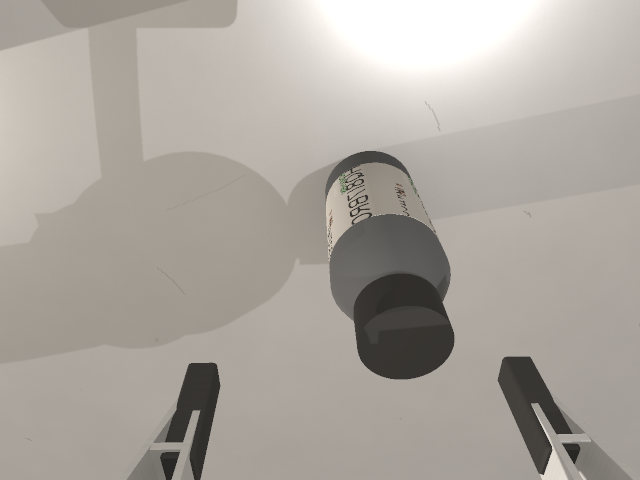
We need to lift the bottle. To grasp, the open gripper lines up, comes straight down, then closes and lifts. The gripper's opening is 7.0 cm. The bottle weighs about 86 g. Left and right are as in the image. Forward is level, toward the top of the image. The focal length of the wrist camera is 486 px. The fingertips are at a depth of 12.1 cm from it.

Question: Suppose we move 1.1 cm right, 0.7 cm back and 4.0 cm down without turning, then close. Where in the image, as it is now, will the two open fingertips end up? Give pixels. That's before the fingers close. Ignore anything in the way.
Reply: [273, 300] and [487, 296]

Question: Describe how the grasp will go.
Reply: It's held firmly, and lifts cleanly.
